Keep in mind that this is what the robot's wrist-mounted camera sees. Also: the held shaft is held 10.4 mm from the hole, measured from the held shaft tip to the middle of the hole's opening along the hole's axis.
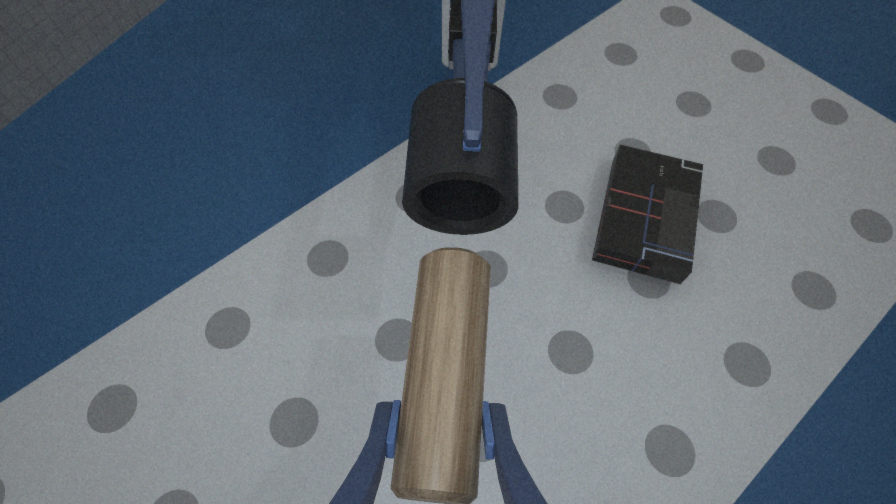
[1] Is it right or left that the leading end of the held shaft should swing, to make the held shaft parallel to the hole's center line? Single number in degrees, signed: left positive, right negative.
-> 2
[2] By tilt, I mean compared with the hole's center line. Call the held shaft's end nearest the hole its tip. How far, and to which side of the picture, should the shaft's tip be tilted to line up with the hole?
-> 2° to the left
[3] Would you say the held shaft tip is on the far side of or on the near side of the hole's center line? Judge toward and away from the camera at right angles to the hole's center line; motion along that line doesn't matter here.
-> Far side
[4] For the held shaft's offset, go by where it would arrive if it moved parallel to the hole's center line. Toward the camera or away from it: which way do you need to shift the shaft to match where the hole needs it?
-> Toward
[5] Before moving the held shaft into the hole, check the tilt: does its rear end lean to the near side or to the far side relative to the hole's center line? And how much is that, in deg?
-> Near side, 1°
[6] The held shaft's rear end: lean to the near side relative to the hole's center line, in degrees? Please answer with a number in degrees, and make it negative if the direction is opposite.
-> 1
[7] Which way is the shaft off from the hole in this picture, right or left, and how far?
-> Left, 0.6 mm
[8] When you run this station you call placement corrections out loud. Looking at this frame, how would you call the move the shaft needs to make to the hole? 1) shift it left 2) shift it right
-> 2
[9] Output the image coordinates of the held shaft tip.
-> (455, 261)
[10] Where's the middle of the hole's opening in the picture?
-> (460, 206)
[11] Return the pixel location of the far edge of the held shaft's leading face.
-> (455, 273)
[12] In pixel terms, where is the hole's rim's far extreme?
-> (459, 226)
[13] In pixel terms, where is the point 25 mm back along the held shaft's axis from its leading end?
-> (448, 336)
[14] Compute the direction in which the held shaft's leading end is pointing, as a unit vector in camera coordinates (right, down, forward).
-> [0.09, -0.88, 0.46]
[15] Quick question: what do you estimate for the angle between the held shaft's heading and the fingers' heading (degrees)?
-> 48°
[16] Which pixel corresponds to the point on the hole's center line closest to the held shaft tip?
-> (458, 236)
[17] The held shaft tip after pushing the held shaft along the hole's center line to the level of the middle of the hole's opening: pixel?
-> (456, 233)
